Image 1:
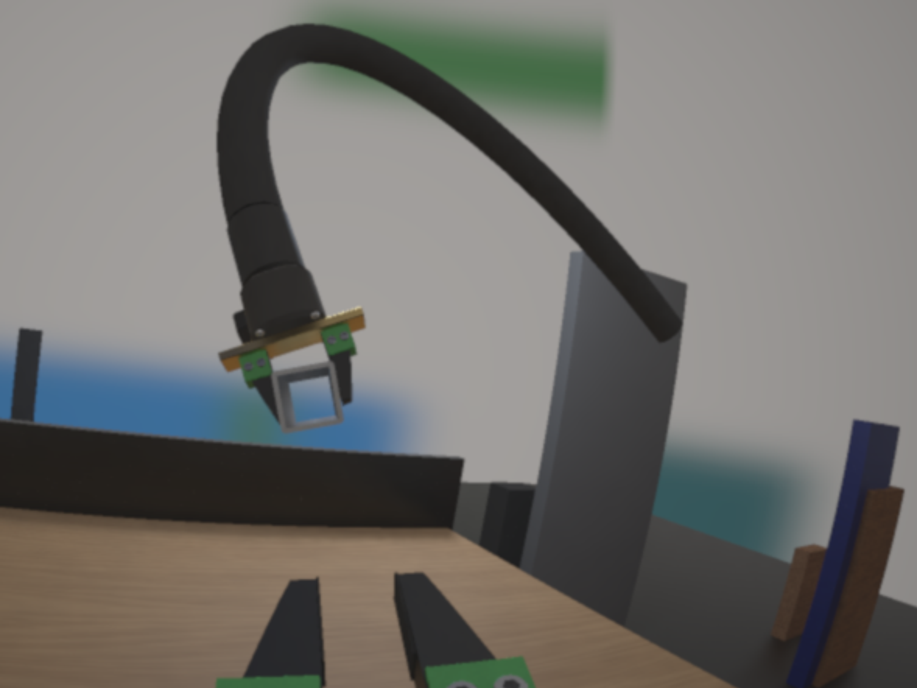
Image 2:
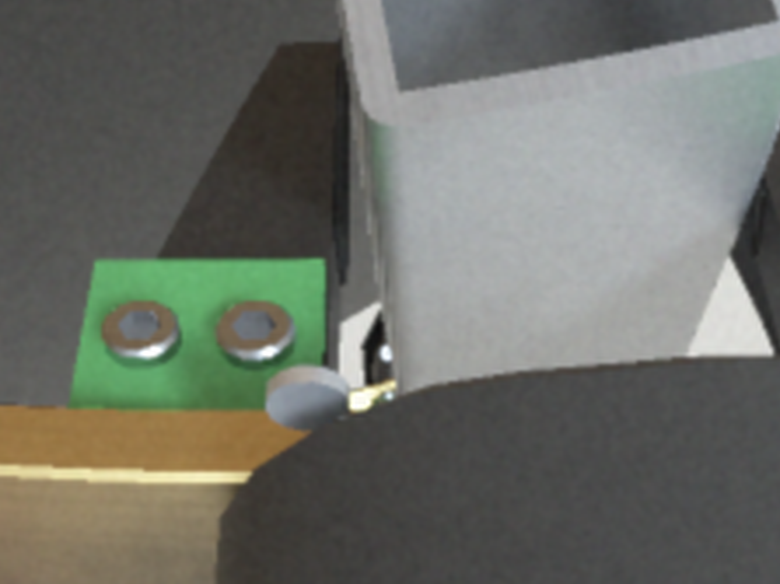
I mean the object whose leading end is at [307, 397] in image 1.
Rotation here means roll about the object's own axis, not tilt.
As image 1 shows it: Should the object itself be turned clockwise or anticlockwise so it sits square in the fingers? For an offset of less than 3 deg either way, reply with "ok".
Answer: Anticlockwise
